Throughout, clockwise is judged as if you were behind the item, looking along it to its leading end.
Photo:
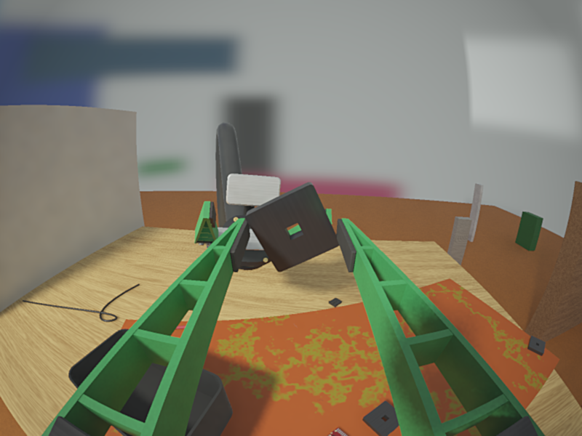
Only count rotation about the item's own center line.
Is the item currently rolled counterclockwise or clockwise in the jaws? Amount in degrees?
26° counterclockwise
